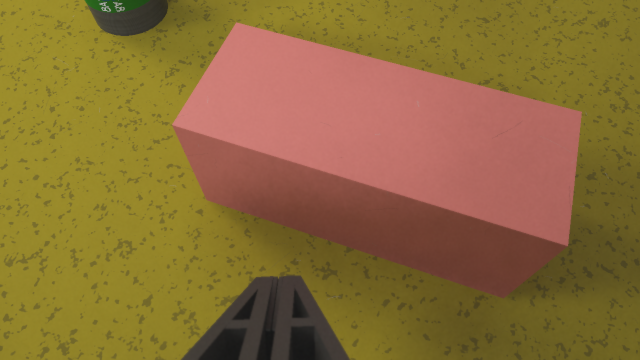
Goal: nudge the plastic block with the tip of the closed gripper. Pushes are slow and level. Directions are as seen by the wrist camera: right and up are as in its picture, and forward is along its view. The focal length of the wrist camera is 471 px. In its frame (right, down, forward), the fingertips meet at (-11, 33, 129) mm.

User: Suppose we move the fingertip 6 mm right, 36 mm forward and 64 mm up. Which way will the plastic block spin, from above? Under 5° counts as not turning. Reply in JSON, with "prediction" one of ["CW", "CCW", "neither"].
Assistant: {"prediction": "CW"}

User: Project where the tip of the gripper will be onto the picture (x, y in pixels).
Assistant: (304, 92)

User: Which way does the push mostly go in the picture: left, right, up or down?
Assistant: up

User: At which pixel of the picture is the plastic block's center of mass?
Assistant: (370, 161)
